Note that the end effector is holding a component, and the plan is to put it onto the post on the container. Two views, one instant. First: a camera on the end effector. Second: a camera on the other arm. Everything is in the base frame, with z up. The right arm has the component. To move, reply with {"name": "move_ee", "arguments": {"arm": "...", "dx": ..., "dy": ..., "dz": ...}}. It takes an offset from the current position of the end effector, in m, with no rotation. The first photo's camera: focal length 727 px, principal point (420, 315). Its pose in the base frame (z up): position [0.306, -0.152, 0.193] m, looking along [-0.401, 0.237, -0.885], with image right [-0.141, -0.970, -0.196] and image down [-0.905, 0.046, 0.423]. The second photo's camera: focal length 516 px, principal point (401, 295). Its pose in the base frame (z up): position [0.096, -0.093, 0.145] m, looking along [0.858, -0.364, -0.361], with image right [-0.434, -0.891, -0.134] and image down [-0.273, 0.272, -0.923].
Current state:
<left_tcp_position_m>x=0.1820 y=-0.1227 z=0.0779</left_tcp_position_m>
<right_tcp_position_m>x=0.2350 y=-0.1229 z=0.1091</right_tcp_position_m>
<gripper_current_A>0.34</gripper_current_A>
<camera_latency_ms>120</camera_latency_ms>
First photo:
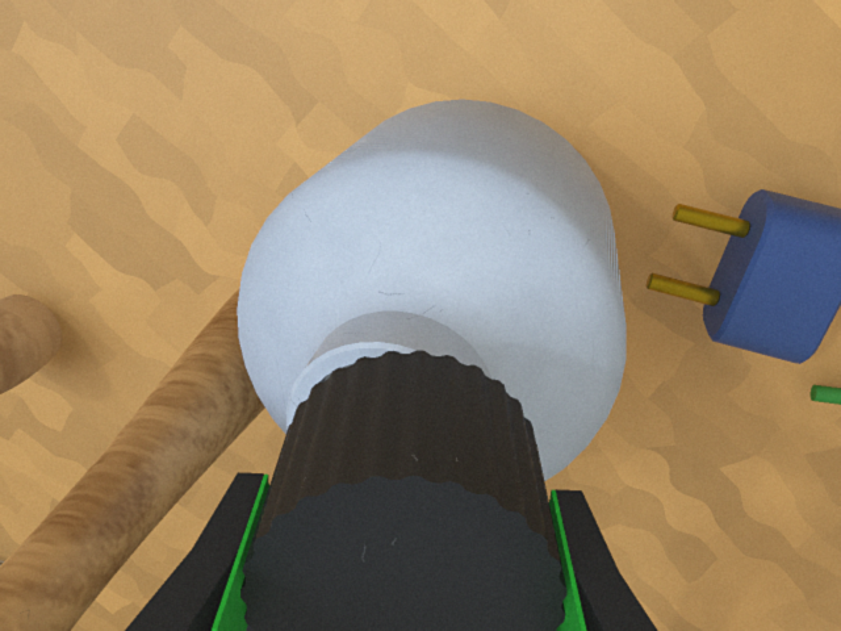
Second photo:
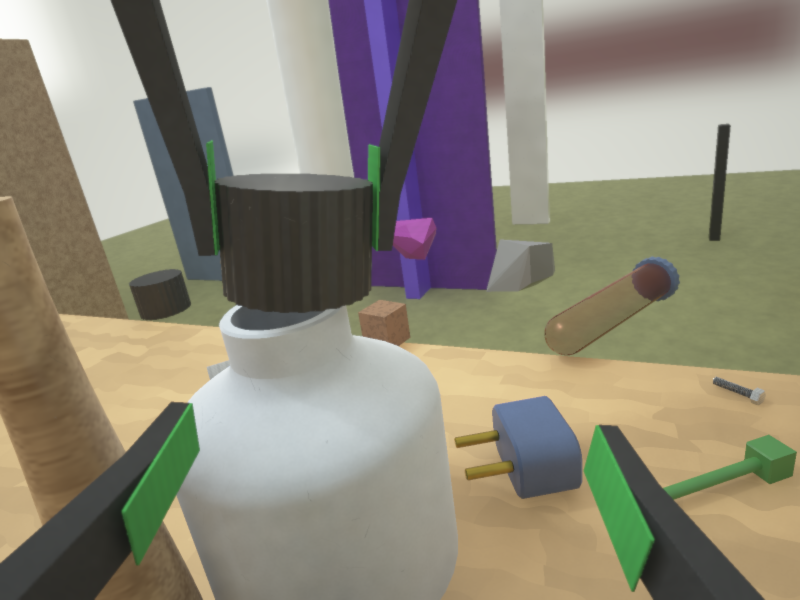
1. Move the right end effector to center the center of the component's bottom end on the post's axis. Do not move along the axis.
{"name": "move_ee", "arguments": {"arm": "right", "dx": 0.0013, "dy": 0.0056, "dz": 0.0000}}
